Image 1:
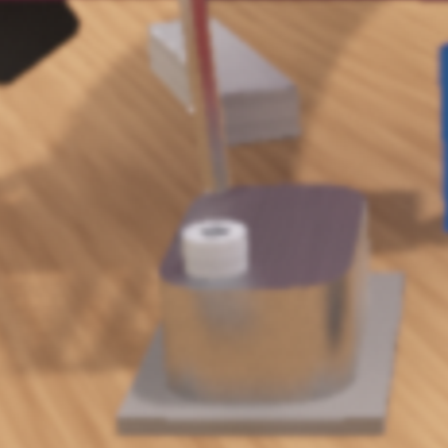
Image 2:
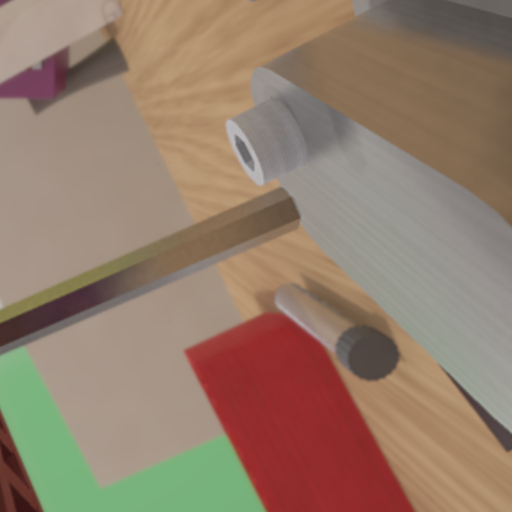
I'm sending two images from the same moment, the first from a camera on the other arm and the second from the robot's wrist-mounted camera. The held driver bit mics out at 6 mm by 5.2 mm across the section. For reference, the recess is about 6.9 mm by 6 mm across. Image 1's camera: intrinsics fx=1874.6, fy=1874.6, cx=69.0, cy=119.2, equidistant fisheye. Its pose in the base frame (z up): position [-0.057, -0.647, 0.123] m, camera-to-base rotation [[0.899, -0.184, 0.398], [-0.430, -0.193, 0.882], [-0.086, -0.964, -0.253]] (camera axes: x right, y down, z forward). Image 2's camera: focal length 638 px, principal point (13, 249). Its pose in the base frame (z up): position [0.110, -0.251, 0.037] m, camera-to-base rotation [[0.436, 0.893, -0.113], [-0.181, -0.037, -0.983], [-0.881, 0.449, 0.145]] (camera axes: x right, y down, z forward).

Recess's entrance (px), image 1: (214, 231)
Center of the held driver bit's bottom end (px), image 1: (217, 189)
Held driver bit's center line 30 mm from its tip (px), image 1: (198, 40)
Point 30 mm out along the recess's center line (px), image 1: (203, 75)
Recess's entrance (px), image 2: (244, 152)
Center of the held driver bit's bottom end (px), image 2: (292, 206)
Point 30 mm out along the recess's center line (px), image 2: (75, 238)
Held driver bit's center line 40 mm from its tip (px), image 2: (15, 325)
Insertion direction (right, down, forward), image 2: [0.88, -0.45, -0.15]
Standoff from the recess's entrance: 1.9 mm
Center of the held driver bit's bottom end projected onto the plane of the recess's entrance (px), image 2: (306, 199)
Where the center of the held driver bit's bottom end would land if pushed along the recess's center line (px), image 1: (217, 199)

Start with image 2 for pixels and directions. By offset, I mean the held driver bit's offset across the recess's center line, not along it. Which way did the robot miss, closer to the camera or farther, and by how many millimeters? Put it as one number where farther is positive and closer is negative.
-17.5 mm

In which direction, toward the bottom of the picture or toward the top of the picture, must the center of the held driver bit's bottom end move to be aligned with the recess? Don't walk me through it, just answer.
Up

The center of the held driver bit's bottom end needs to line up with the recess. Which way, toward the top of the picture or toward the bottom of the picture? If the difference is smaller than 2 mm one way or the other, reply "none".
Up

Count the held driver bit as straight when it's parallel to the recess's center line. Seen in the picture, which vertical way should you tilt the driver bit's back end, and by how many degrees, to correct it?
Down, 2.8°

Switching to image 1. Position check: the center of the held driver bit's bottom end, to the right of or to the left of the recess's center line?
Right

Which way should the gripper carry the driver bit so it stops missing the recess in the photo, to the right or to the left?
It should carry it to the left.
